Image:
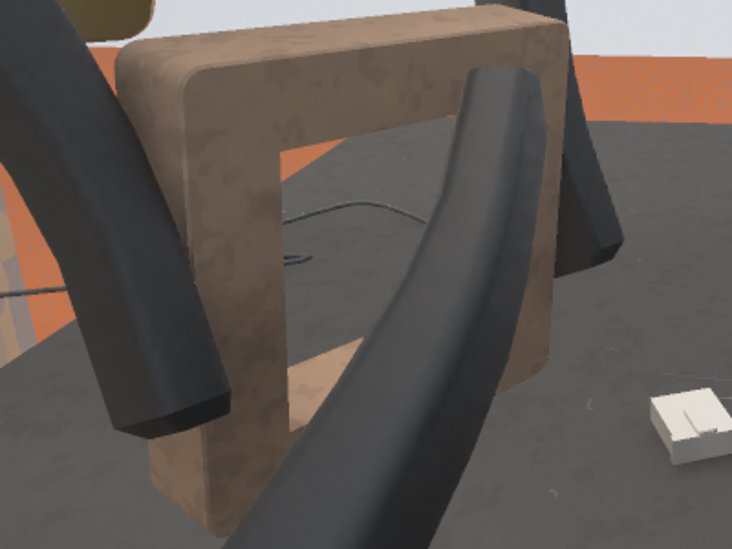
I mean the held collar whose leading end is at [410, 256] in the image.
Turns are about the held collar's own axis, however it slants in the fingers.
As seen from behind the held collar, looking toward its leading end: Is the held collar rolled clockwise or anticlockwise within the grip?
clockwise

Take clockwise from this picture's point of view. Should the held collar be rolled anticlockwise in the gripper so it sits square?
no

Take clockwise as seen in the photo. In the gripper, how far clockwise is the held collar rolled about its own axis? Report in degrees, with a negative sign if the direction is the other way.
-2
